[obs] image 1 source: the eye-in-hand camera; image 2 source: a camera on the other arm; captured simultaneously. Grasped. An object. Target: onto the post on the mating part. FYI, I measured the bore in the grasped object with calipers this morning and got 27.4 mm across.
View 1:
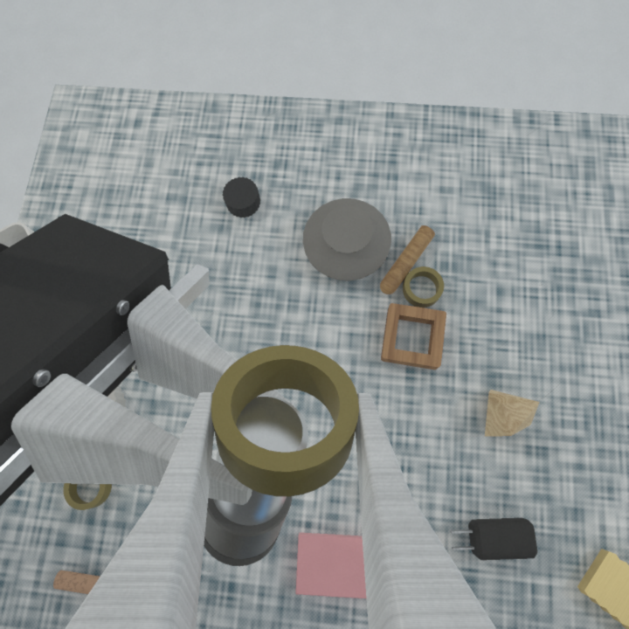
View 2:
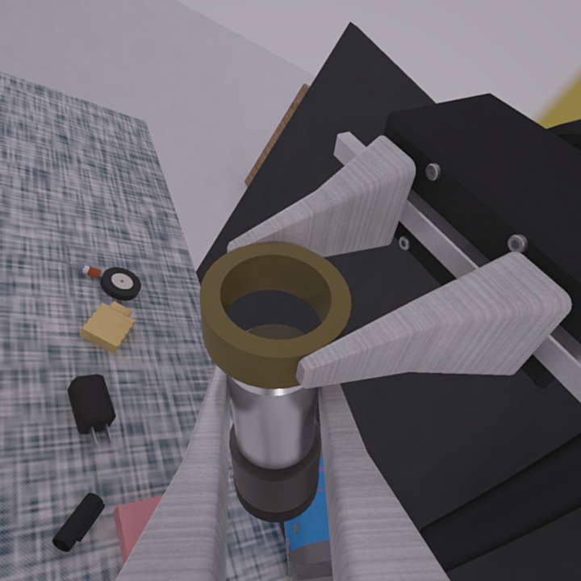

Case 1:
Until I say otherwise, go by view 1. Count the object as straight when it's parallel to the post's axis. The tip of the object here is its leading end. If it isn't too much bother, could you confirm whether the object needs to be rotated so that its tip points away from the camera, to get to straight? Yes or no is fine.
No
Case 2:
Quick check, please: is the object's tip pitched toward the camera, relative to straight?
No
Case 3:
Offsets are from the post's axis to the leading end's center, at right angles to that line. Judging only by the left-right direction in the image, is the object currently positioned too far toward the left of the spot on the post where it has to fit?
No
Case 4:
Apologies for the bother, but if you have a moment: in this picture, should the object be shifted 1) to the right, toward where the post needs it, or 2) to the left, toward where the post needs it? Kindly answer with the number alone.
2
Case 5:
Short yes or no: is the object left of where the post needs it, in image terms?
No
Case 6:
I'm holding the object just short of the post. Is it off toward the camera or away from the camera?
It's off toward the camera.
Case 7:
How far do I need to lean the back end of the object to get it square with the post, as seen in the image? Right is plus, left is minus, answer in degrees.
9°
